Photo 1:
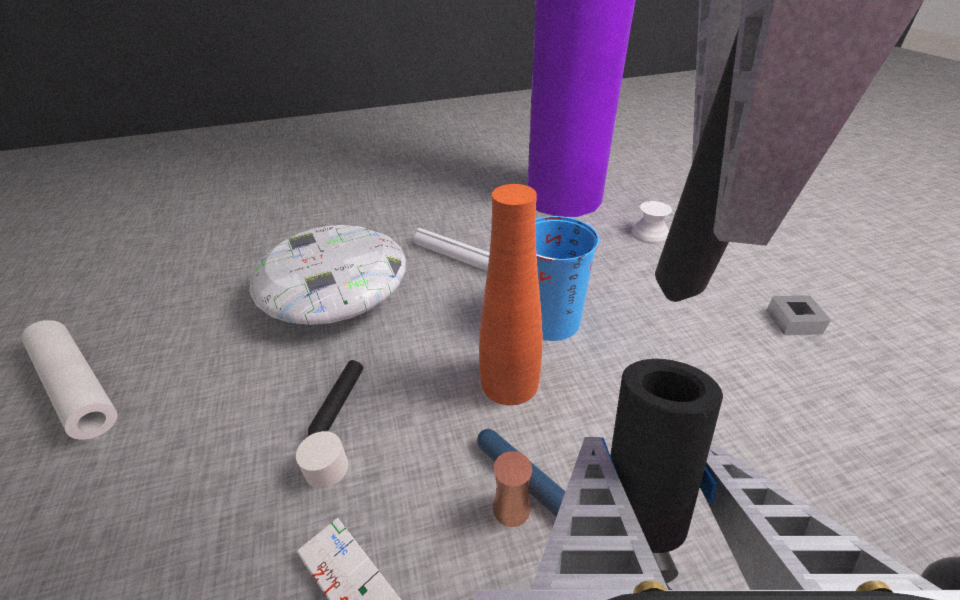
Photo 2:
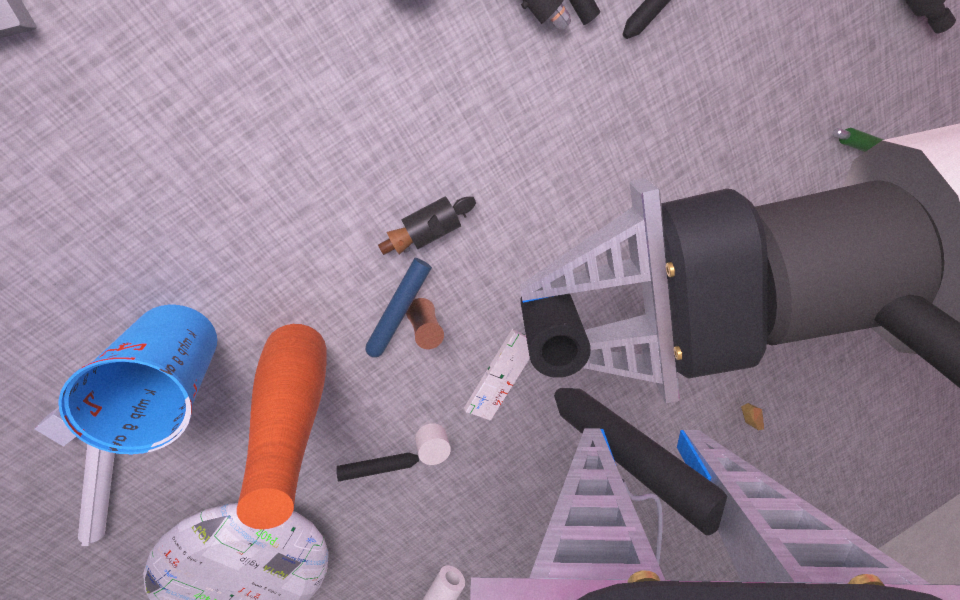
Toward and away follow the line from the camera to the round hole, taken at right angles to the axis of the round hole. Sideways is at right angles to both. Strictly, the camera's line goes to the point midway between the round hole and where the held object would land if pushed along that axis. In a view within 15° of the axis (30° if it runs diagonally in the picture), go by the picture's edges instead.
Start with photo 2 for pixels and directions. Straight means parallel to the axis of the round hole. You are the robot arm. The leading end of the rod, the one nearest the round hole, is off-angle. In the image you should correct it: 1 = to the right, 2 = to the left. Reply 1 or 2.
1
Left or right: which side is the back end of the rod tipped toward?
Right
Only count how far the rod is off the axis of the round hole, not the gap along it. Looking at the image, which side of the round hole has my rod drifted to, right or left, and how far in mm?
Left, 3.5 mm
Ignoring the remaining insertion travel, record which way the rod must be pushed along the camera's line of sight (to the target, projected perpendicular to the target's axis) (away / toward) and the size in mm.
Toward, 1.4 mm
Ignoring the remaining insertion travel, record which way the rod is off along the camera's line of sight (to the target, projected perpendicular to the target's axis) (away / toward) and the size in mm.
Away, 1.4 mm
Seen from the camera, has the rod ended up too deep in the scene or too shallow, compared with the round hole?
Too deep
